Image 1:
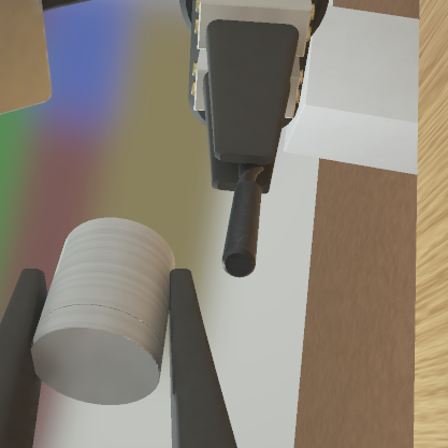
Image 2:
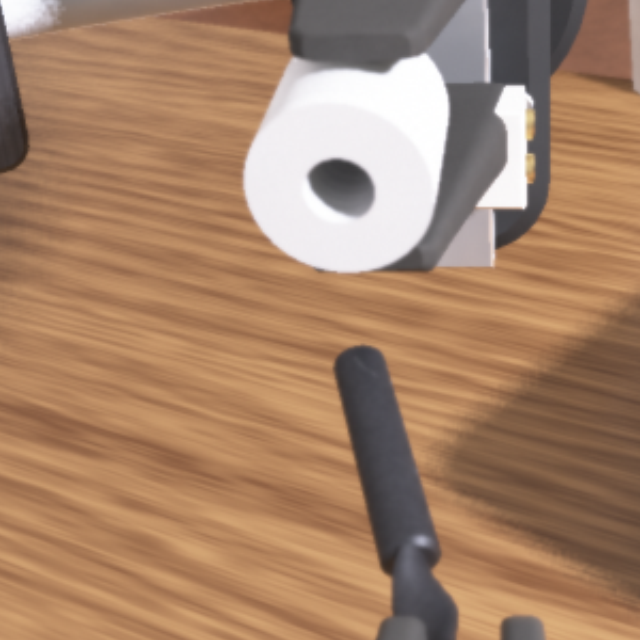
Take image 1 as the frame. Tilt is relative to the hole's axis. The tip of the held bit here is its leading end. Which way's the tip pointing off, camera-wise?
Toward the camera.

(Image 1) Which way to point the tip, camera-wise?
Away from the camera.

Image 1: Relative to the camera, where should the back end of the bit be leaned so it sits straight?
Toward the camera

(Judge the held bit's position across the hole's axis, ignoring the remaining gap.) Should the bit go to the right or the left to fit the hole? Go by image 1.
It should go to the left.

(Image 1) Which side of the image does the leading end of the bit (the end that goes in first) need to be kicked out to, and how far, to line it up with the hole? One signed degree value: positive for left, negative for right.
-5°

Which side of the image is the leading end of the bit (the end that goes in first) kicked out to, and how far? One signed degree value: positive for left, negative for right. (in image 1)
5°
